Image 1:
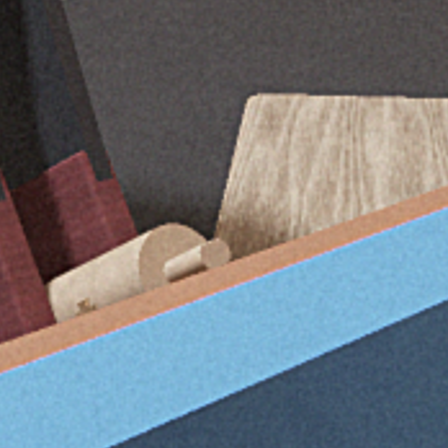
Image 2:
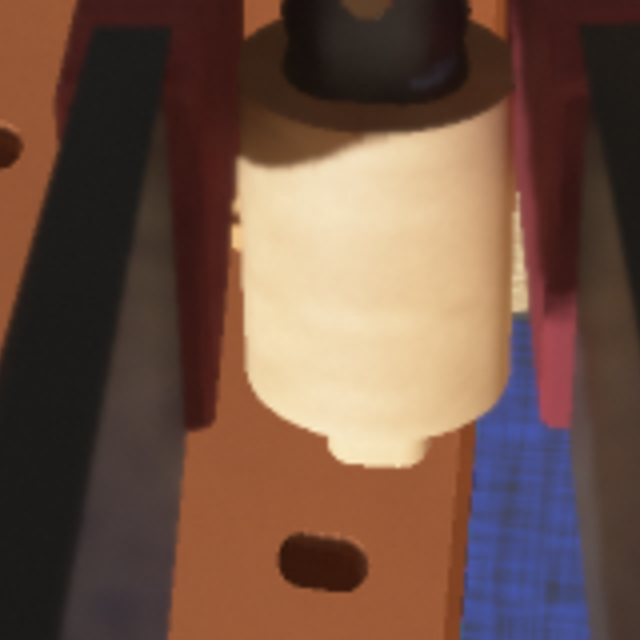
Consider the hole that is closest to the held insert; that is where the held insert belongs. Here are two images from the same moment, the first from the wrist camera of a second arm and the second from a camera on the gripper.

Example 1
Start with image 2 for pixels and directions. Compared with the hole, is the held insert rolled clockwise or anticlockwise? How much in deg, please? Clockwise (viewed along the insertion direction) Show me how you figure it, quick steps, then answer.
Across its tip, its midline runs from (327, 441) to (429, 448)
Matched to the hole, that would run from (327, 442) to (429, 447)
So it's rolled about 1° clockwise
=> Clockwise, 1°

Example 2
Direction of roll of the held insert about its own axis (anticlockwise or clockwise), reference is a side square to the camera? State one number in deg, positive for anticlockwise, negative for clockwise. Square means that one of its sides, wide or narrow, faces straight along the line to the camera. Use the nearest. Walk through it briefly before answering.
Across its tip, its midline runs from (327, 441) to (429, 448)
Square to the camera, that would run from (327, 445) to (429, 444)
So it's rolled about 6° clockwise
=> -6

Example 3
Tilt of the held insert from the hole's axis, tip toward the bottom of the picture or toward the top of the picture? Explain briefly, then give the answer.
Tip at (378, 445)
30 mm back along its center line: (376, 72)
If it were straight, that would be at (448, 324)
The difference has a component of 278.2 px toward the top of the picture
At about 16.95 px/mm, that's 278.2 / 16.95 = 16.4 mm
Its tail end leans asin(16.4 / 30) = 33° that way, so its tip points toward the bottom of the picture
=> Down

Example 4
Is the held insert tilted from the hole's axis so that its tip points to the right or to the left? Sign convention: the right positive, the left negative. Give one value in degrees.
6

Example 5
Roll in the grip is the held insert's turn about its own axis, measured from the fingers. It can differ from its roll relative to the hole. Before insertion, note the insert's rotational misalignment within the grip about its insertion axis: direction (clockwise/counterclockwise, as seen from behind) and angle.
Clockwise, 6°

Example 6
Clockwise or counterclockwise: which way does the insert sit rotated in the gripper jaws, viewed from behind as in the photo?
Clockwise

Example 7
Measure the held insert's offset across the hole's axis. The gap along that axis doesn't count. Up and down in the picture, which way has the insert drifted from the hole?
Up

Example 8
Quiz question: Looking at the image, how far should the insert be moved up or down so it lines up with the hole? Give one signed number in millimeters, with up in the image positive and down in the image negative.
-2.6 mm

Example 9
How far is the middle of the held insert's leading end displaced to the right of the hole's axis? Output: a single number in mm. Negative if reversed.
0.5

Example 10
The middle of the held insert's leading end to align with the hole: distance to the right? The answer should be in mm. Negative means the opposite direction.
-0.5
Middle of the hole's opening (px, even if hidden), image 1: (381, 294)
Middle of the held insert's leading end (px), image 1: (215, 253)
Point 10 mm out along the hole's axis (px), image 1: (322, 274)
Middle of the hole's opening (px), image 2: (323, 561)
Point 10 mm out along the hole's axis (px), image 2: (337, 539)
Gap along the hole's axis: 30.2 mm
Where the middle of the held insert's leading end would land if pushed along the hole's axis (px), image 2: (330, 527)
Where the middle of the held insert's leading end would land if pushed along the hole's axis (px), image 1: (381, 313)

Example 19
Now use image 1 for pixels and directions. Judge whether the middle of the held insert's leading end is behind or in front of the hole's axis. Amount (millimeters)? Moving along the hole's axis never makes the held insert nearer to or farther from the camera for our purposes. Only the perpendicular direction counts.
Behind, 1.4 mm
